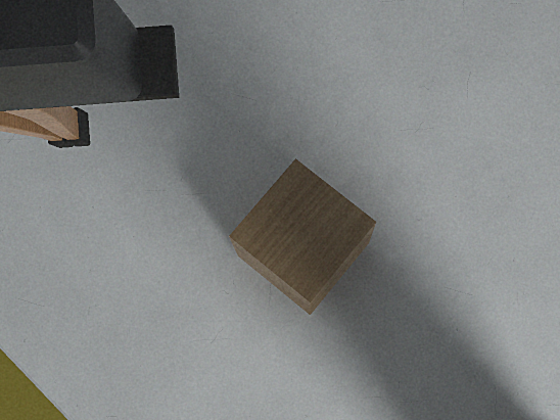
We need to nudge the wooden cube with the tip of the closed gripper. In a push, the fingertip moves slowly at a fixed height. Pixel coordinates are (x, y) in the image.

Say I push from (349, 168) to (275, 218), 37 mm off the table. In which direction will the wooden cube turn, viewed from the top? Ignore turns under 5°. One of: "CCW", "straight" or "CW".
CCW

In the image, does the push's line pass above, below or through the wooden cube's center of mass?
Above it

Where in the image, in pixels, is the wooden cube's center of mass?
(303, 239)

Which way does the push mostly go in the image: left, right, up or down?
left
